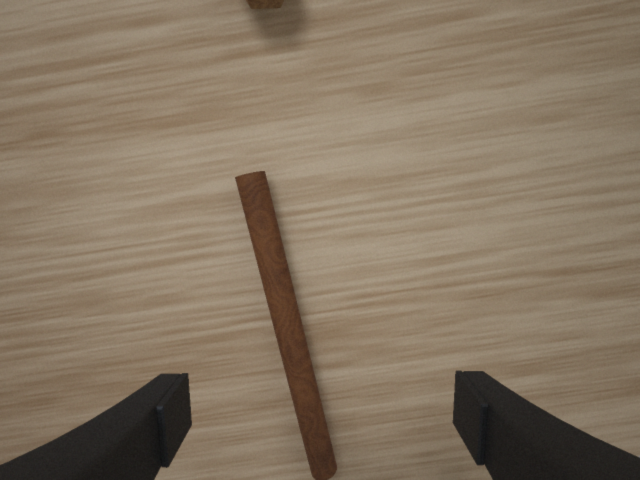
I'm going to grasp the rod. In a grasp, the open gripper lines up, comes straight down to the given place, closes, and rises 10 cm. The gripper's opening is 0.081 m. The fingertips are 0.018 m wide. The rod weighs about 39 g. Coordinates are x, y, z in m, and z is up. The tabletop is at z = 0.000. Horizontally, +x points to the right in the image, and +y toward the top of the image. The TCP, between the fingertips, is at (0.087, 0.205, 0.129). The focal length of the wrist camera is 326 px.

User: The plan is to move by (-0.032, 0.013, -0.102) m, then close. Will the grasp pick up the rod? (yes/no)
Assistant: no

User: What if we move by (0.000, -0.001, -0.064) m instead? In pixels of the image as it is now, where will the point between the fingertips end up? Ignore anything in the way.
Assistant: (321, 321)

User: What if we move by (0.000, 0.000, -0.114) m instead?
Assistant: (321, 289)
